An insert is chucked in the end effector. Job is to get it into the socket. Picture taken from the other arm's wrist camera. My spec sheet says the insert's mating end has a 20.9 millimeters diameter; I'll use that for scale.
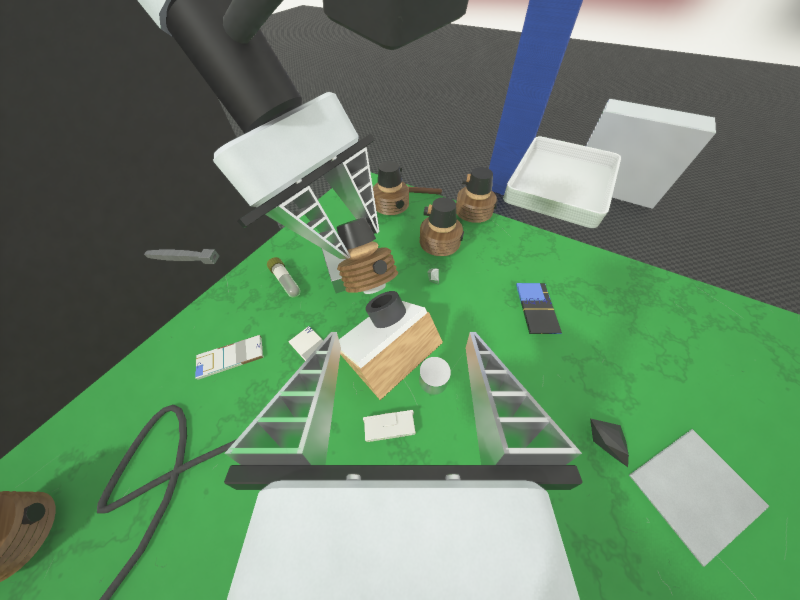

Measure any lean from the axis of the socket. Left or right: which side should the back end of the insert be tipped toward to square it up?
Left
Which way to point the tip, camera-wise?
Away from the camera.
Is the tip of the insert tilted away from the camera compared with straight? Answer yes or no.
no
